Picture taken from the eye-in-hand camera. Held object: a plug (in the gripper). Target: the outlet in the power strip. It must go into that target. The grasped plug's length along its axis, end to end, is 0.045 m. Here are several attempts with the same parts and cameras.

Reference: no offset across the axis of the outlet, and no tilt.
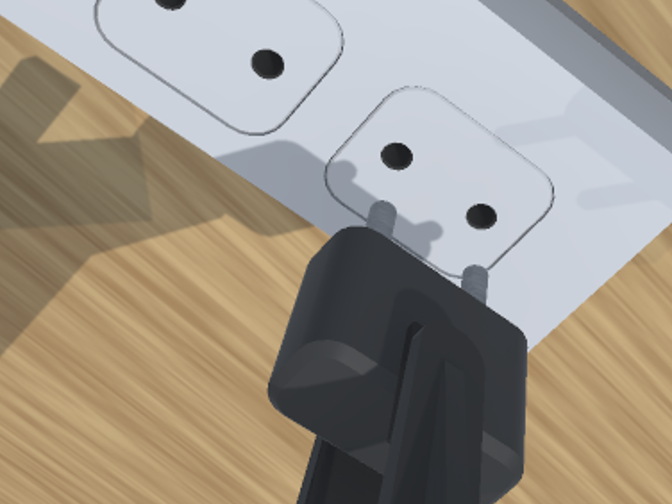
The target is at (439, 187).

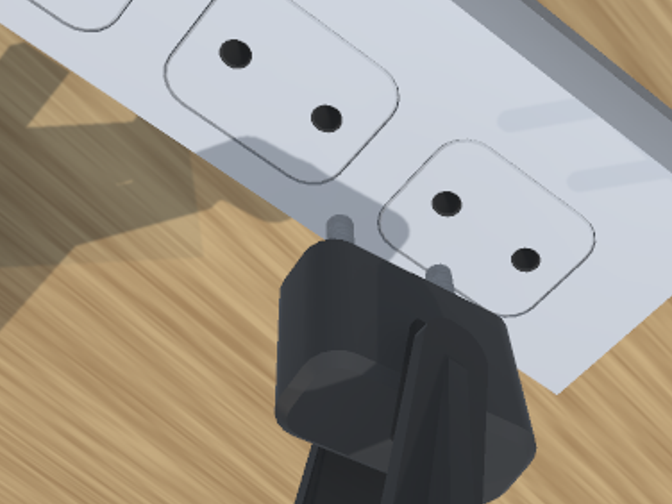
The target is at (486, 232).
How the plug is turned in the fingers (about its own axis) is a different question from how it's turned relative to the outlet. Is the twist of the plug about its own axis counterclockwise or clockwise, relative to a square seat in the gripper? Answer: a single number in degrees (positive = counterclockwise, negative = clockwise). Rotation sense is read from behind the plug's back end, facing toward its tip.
3
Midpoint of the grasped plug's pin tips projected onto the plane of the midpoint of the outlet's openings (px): (405, 177)

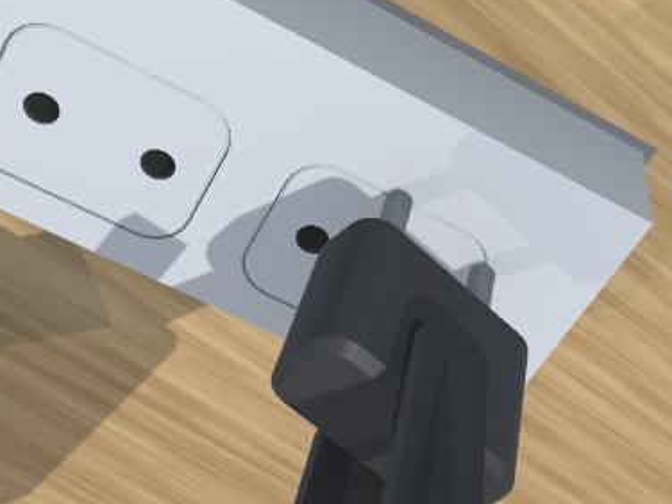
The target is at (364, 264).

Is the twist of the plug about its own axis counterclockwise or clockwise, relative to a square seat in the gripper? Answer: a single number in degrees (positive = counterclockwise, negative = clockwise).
-7
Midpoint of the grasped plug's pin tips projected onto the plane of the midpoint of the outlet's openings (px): (442, 235)

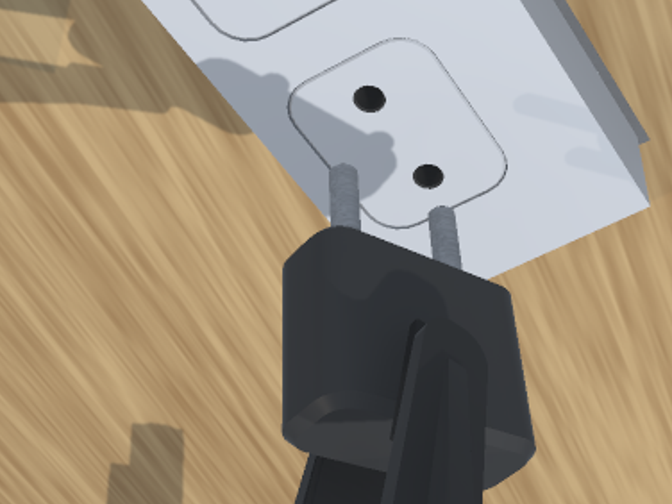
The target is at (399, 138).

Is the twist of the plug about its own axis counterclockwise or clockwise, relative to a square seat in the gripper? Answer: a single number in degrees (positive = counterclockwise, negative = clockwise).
1
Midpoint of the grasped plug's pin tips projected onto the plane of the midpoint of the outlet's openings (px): (403, 113)

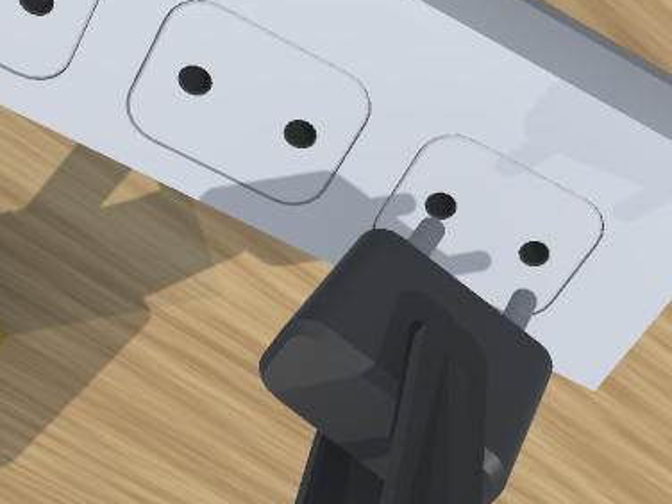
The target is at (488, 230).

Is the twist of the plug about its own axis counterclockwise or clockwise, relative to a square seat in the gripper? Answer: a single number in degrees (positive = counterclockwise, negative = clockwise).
5
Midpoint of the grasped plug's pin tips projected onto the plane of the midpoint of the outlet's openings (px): (484, 215)

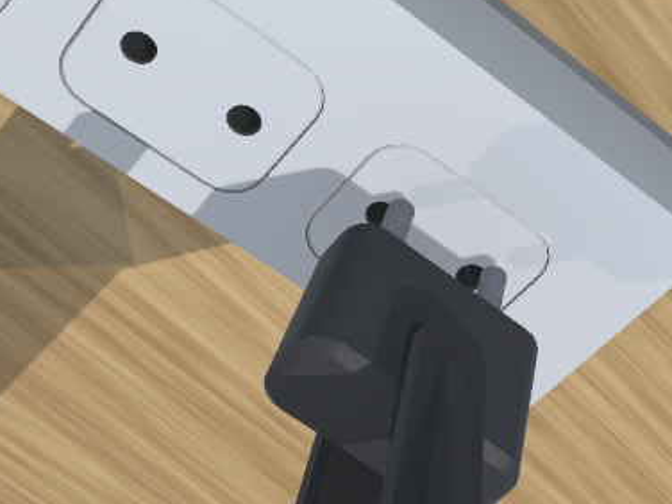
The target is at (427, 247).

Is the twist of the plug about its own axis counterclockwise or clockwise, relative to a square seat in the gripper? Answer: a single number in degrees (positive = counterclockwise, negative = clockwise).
1
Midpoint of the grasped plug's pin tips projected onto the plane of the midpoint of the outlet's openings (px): (450, 231)

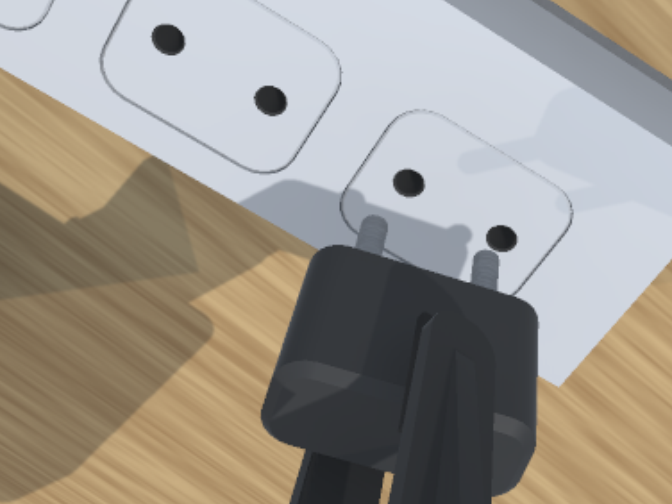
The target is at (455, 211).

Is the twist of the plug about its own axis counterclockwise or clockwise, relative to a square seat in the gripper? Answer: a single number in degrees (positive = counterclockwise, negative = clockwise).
20
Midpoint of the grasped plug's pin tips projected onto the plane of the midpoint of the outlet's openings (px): (442, 203)

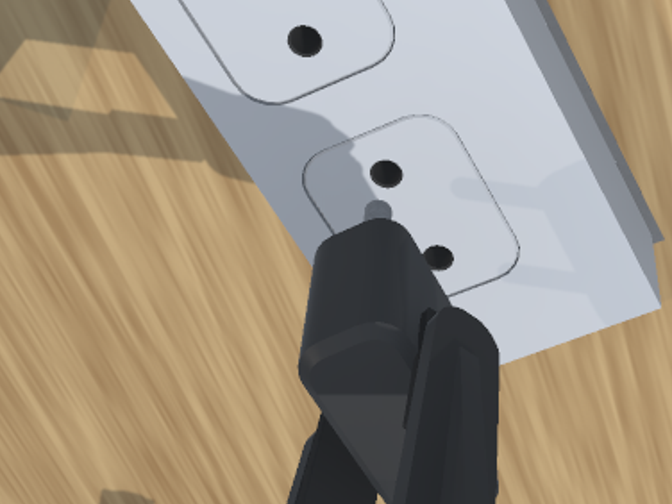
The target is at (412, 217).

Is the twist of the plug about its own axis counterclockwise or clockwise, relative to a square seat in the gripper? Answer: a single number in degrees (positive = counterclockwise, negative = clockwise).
-26
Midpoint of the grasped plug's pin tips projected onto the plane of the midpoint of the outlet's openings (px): (412, 217)
